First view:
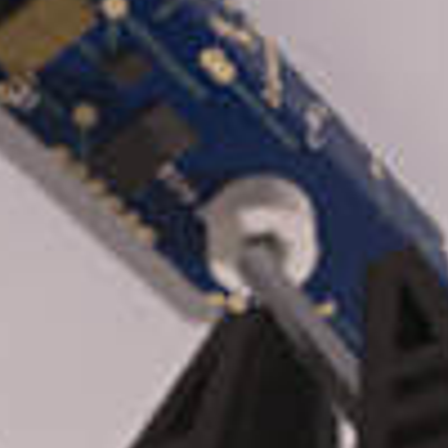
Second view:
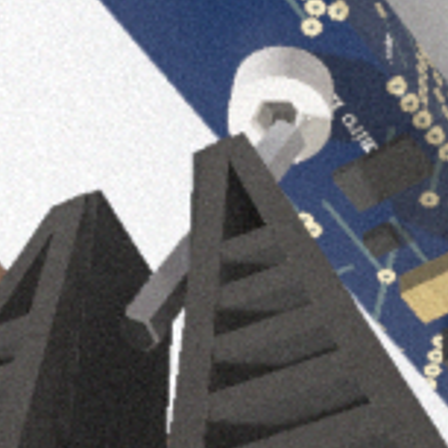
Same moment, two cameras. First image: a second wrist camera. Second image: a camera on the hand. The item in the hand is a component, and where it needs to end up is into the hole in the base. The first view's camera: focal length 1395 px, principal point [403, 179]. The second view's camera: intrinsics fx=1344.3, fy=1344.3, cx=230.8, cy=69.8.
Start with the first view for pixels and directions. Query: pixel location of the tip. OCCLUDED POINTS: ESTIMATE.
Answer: [252, 262]
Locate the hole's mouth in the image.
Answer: [262, 253]
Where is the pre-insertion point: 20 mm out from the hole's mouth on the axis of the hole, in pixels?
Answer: [268, 375]
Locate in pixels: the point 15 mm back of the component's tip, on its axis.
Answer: [312, 339]
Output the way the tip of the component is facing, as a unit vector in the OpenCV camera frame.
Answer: [-0.45, -0.43, 0.79]
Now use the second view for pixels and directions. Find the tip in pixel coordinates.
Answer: [287, 136]
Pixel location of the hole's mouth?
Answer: [279, 121]
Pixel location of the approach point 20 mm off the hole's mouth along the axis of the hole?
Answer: [262, 241]
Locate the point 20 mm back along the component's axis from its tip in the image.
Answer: [199, 251]
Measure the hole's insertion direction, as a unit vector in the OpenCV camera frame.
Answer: [0.11, -0.52, 0.85]
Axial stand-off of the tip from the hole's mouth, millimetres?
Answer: 2.1 mm
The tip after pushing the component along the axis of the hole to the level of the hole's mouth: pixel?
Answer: [288, 125]
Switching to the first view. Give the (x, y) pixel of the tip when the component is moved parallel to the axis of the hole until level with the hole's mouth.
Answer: [252, 250]
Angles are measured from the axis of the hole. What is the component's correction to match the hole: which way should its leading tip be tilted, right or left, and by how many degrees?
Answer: Right, 20 degrees
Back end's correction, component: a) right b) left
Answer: b
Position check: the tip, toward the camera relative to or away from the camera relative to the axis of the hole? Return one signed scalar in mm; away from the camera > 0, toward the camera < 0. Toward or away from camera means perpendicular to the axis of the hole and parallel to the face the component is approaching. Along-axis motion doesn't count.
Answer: -0.4
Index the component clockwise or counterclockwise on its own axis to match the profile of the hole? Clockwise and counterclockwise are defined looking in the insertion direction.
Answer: counterclockwise
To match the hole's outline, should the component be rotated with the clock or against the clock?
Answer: against
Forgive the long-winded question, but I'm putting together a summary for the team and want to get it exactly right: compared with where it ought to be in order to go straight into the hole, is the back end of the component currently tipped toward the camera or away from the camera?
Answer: Toward
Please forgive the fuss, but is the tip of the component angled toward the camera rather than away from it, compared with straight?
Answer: No
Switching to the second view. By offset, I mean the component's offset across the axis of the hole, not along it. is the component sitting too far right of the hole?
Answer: yes
